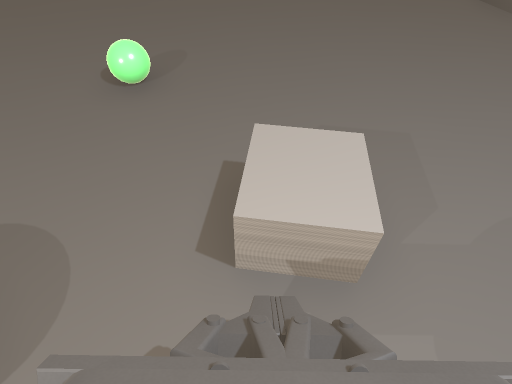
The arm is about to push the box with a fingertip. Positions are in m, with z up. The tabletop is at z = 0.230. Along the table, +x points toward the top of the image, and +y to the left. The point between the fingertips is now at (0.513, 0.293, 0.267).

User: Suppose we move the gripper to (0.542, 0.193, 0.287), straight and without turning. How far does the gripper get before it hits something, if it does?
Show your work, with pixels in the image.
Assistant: Path of the gripper's tip: (274, 310) to (507, 228)
Height above the table: 0.037 m to 0.057 m
Nothing is in the way.
Answer: All the way

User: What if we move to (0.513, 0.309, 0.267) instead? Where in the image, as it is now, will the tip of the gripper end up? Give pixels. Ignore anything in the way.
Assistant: (234, 310)

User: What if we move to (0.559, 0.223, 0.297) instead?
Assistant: (432, 181)

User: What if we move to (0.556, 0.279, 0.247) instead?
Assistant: (293, 249)

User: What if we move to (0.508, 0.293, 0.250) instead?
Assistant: (272, 338)

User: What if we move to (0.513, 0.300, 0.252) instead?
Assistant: (255, 324)
